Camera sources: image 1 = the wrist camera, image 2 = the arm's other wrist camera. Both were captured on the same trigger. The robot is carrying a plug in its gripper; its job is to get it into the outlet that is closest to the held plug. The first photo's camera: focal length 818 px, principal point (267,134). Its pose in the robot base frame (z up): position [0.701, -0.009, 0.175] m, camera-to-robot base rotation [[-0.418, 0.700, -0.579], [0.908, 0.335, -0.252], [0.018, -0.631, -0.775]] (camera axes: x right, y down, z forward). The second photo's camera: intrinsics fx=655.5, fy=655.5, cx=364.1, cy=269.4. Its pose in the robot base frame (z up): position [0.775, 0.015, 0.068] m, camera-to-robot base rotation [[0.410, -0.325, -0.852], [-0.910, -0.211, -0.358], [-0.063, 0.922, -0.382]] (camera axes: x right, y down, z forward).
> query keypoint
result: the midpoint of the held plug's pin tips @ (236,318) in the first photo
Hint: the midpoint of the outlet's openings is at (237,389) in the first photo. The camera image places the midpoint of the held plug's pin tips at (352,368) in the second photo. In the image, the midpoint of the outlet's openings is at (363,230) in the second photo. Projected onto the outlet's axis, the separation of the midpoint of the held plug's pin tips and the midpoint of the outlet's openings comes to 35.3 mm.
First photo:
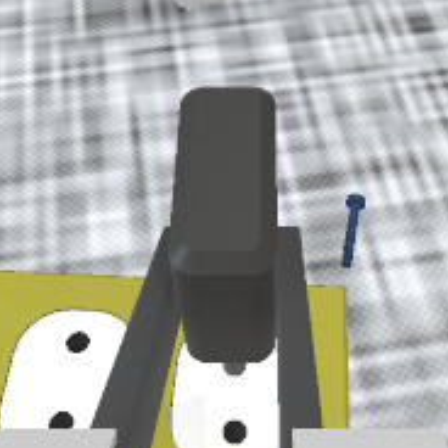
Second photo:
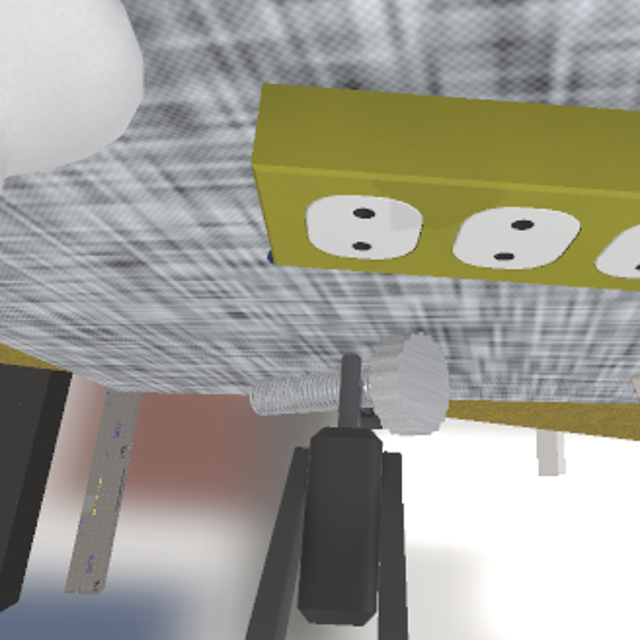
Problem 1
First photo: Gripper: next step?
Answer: Roll the plug 2 deg clockwise, as seen from its back end. Then slide it straight in.
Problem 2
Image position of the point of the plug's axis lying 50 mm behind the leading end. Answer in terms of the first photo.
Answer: (225,169)
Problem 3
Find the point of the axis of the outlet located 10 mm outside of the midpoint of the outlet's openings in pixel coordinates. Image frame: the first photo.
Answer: (237,371)
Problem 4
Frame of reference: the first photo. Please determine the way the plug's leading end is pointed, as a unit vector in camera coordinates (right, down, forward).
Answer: [0.00, 0.60, 0.80]
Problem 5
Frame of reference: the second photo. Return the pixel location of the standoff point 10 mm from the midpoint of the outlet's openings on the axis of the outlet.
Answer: (360,267)
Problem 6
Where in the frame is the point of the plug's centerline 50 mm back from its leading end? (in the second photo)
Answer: (339,611)
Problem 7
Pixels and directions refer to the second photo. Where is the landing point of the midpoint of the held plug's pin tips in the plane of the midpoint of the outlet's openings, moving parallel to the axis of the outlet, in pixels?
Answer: (362,230)
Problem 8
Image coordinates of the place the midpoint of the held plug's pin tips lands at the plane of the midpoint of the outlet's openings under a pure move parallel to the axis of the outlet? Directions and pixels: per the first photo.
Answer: (237,389)
